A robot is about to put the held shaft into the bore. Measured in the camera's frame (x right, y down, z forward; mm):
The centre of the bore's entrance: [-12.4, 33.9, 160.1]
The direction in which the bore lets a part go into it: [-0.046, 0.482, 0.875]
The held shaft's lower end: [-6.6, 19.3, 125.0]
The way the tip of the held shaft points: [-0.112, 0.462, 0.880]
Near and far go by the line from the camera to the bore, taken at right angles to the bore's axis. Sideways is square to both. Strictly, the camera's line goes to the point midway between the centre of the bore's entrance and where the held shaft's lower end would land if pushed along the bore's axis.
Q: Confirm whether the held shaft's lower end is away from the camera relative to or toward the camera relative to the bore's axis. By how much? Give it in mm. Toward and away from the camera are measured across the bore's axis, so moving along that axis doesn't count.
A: toward, 4.4 mm
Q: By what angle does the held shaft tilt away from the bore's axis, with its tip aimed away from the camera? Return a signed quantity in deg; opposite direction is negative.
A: +1
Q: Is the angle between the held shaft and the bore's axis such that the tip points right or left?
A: left
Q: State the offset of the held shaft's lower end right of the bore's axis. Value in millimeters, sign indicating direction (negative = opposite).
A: +3.8
